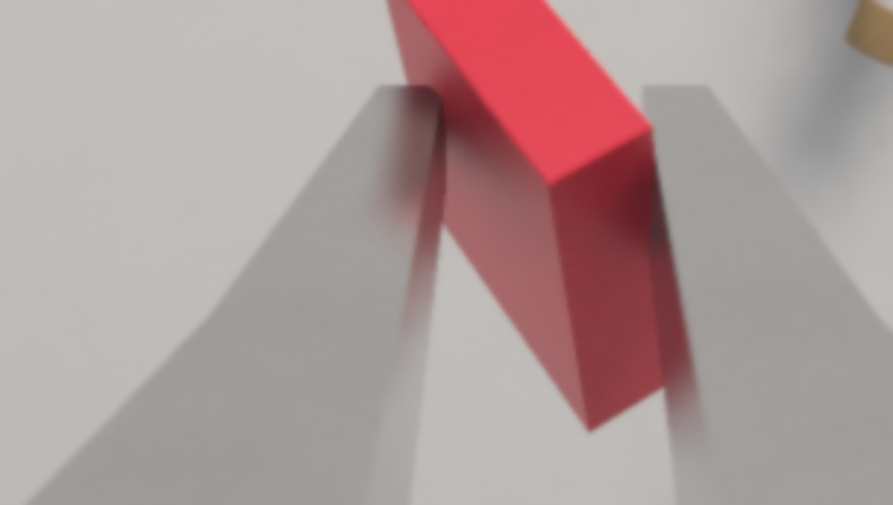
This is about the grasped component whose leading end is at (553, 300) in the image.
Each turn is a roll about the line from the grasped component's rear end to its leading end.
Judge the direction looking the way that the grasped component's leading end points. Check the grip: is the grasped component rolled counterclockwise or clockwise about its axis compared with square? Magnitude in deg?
Counterclockwise, 31°
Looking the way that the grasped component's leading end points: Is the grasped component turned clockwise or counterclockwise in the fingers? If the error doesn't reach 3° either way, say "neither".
Counterclockwise
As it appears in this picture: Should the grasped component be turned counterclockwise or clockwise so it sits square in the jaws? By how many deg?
Clockwise, 31°
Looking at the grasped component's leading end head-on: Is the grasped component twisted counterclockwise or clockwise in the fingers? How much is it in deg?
Clockwise, 31°
